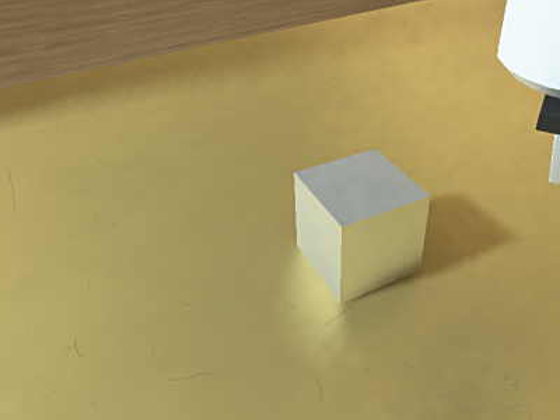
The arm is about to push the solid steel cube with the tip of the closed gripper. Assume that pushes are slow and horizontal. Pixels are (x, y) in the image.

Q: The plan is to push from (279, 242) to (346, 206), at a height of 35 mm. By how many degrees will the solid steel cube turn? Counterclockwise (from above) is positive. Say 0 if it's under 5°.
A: 0
